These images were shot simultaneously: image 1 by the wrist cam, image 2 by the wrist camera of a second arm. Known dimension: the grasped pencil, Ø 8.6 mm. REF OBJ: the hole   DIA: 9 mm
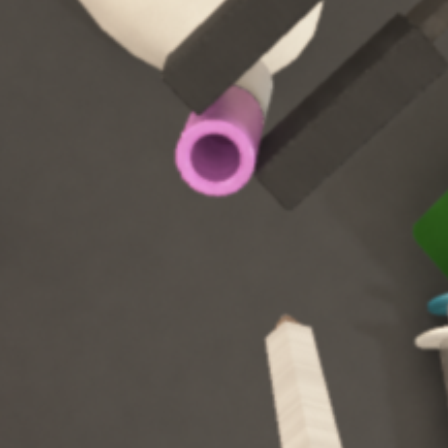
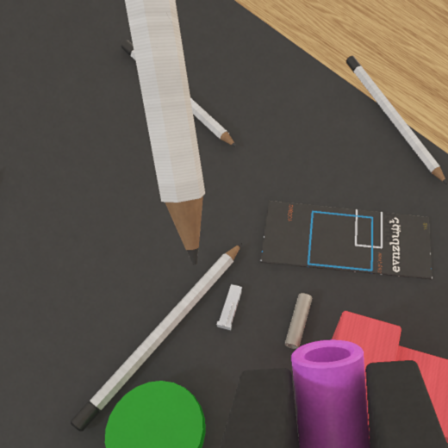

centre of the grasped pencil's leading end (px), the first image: [285, 316]
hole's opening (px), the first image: [214, 159]
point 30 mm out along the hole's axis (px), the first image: [194, 220]
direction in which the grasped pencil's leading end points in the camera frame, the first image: [-0.11, -0.38, 0.92]
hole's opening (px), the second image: [327, 351]
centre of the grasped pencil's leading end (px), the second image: [194, 264]
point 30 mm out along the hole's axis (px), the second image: [314, 195]
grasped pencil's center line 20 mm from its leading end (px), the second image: [178, 164]
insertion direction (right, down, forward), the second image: [0.08, 0.99, 0.12]
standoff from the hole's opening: 18 mm
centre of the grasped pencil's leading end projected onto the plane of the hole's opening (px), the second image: [204, 350]
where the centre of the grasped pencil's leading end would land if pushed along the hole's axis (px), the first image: [290, 274]
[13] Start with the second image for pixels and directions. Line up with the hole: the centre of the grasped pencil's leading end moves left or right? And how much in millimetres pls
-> 24 mm right
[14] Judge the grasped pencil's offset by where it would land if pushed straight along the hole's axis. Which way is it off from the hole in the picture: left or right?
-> Left
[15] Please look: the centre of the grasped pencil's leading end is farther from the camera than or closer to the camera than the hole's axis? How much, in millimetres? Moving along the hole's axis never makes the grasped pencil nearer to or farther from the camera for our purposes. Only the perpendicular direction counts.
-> 9 mm farther
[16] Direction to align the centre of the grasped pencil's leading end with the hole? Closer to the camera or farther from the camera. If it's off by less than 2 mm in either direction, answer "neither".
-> closer
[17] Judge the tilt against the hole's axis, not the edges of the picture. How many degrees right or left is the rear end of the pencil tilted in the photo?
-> 2° left.
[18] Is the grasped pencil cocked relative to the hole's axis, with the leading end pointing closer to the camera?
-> no
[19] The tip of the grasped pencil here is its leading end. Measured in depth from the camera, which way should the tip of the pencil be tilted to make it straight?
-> Toward the camera
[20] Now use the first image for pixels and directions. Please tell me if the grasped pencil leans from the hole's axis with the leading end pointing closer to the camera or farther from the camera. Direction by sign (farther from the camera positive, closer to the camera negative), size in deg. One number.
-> 7
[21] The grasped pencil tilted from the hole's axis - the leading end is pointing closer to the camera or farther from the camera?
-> farther
